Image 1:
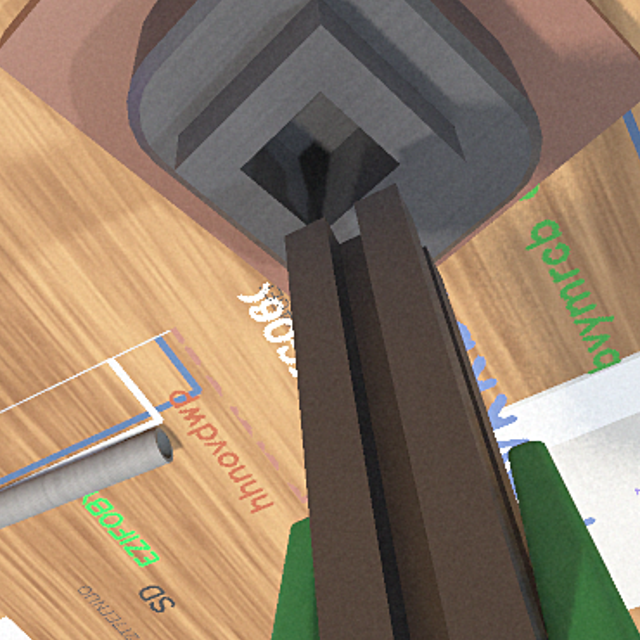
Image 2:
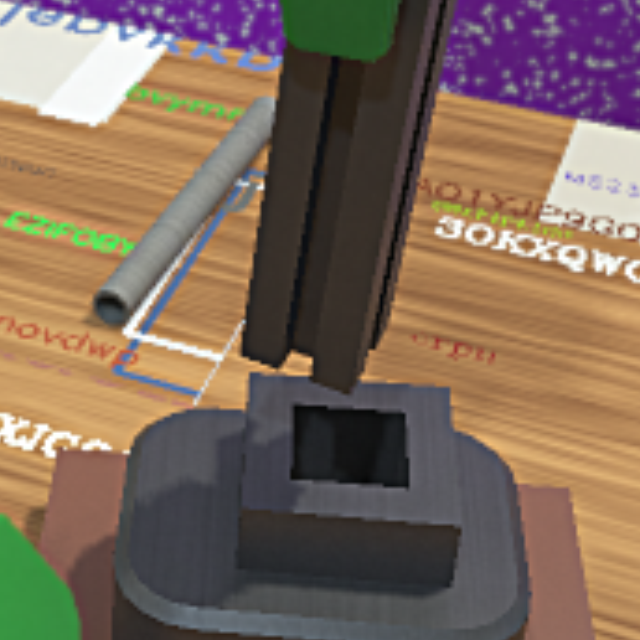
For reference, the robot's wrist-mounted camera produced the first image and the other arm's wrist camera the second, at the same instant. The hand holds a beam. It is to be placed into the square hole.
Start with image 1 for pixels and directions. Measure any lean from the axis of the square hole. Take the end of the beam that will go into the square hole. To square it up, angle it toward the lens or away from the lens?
Toward the lens
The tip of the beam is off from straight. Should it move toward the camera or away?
toward
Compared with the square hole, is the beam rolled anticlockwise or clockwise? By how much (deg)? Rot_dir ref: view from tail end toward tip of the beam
19° clockwise
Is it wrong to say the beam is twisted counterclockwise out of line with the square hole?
Yes
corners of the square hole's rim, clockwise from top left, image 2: (292, 403), (405, 412), (410, 488), (290, 479)
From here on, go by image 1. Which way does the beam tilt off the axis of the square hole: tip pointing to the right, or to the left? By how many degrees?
1° left
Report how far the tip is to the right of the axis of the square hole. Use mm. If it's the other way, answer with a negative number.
4
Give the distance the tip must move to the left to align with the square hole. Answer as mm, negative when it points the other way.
4
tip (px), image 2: (314, 340)
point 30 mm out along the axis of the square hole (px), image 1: (333, 289)
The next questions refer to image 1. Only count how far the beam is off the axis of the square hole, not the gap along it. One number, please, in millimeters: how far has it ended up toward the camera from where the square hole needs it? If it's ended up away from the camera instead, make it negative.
-4 mm
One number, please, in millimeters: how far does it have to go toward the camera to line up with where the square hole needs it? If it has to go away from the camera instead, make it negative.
+4 mm
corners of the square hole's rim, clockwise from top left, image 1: (239, 169), (320, 91), (400, 164), (319, 236)
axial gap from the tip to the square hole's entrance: 18 mm
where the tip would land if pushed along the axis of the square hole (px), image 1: (354, 190)
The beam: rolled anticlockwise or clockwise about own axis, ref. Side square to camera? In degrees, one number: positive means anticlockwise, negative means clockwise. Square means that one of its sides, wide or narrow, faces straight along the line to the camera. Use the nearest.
14
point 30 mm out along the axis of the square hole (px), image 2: (370, 262)
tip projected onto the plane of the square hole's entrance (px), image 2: (304, 444)
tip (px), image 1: (364, 258)
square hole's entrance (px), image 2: (349, 445)
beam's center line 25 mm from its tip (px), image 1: (387, 364)
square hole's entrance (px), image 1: (319, 166)
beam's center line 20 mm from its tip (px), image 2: (336, 219)
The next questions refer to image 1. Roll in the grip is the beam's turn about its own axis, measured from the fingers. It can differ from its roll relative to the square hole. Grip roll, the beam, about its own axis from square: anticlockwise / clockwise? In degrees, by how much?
0°
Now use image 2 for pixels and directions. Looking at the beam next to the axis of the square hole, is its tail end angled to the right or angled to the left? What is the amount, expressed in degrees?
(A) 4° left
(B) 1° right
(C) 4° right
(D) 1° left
C
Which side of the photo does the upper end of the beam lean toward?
The right.
